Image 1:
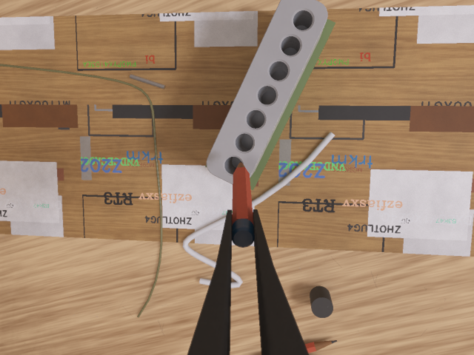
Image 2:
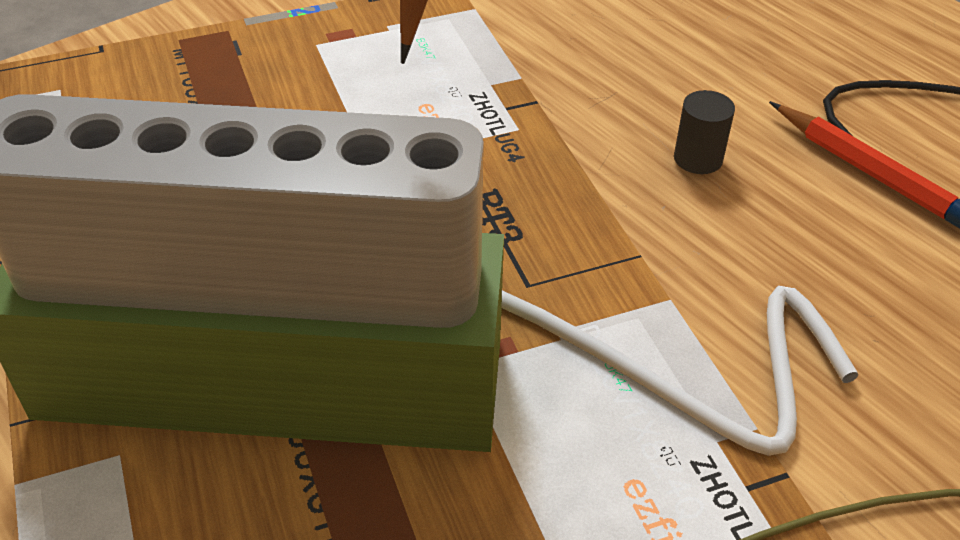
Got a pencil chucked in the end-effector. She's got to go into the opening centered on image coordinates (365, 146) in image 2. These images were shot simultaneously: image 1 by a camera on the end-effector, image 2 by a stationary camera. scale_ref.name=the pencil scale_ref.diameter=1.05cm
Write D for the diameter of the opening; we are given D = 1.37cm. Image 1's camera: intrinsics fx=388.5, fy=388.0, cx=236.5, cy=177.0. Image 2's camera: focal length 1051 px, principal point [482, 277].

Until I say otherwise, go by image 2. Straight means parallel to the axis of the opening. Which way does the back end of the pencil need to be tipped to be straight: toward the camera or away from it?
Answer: The back end needs to be tipped toward the camera.
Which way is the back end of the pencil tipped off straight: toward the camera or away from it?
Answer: The back end is tipped away from the camera.
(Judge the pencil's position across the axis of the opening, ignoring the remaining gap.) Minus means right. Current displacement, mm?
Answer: -11.7 mm
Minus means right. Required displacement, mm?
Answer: 11.7 mm
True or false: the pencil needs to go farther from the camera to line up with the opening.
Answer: False
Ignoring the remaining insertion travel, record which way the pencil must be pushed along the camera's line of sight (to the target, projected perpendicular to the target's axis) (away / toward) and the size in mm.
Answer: Toward, 3.5 mm
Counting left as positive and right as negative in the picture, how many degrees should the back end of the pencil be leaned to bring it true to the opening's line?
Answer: 12°
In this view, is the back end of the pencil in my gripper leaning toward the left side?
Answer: No
